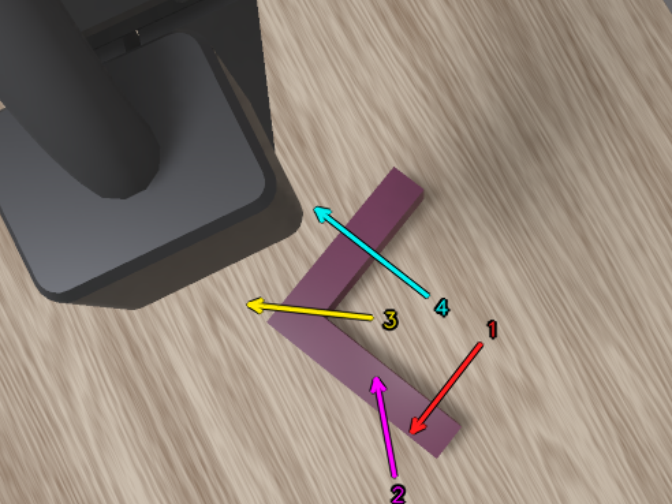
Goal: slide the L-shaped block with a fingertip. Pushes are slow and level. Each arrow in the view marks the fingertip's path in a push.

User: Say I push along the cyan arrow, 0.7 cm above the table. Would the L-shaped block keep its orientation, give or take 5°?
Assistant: No
